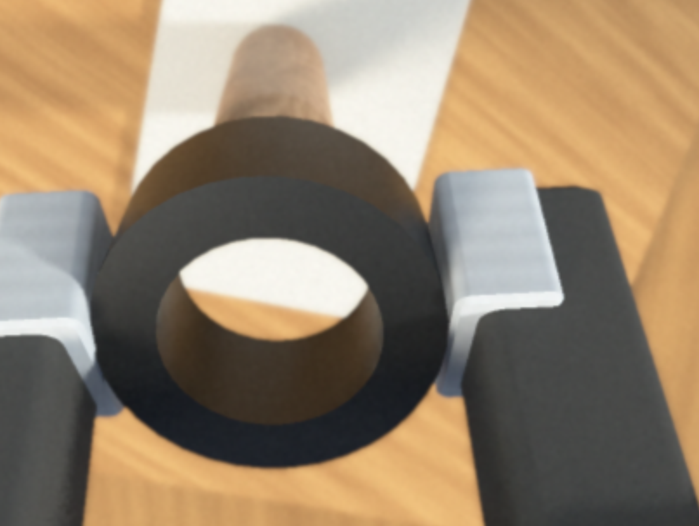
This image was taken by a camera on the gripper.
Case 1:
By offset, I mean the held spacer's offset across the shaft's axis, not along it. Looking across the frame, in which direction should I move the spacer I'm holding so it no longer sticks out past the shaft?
To the left.
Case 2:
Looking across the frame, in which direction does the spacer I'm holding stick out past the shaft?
To the right.
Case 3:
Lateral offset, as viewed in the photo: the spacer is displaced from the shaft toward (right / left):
Right
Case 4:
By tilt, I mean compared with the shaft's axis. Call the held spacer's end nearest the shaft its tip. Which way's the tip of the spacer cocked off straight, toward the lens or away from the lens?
Toward
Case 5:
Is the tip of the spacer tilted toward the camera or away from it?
toward
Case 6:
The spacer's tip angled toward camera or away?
toward
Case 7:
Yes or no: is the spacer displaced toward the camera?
Yes
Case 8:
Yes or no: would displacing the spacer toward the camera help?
No
